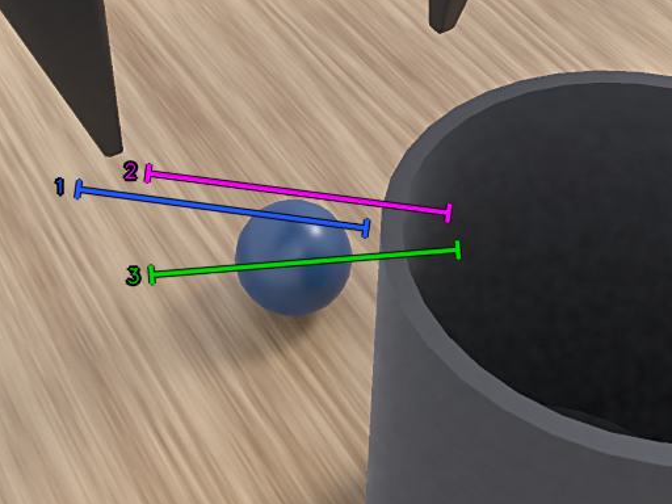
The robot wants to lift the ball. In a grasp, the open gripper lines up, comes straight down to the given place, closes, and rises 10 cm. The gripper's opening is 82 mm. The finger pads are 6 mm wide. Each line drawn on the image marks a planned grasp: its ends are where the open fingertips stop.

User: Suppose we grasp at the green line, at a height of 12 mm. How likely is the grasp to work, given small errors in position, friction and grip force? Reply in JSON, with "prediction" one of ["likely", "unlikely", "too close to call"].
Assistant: {"prediction": "likely"}
